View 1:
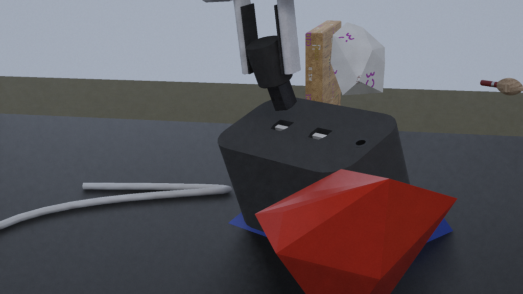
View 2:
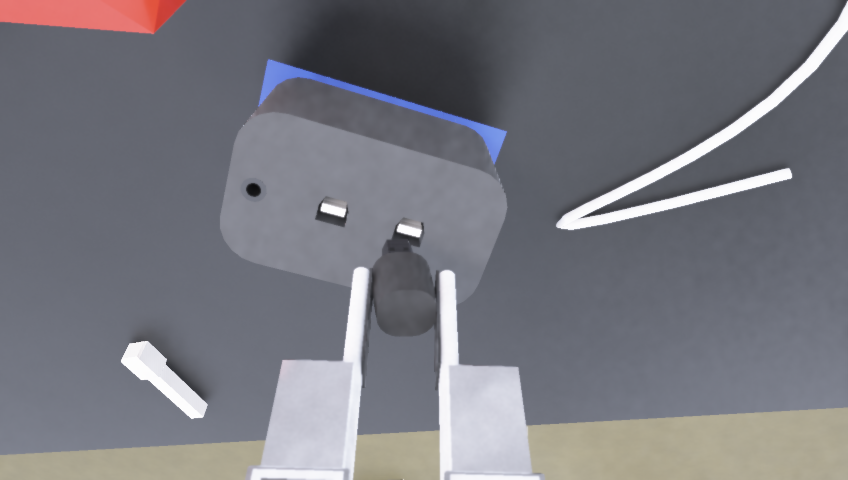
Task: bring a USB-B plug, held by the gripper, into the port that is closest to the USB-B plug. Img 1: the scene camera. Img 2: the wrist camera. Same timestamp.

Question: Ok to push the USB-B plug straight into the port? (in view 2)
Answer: Not yet. Swing the USB-B plug's back end 5° left, pivoting on its tip. Roll it 15° clockwise, as seen from its back end. Shift the USB-B plug 3 mm right and 2 mm towards the camera. Then push it straight in.
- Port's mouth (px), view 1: [281, 125]
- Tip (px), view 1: [285, 106]
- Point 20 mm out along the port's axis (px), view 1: [268, 83]
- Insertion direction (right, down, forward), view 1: [0.26, 0.84, 0.47]
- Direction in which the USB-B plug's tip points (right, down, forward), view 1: [0.32, 0.85, 0.40]
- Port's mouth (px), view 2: [409, 232]
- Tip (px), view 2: [396, 251]
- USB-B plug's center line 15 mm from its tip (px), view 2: [401, 280]
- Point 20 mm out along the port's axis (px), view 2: [409, 266]
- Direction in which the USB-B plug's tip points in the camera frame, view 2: [-0.11, -0.46, 0.88]
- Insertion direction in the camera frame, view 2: [-0.03, -0.44, 0.90]
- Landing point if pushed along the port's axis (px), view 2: [397, 237]
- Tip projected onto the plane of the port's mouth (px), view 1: [290, 123]

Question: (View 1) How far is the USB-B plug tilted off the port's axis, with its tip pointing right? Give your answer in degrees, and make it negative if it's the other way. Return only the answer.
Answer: 3

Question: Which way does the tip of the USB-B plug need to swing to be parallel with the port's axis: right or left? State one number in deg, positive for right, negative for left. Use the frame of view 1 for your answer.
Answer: -3
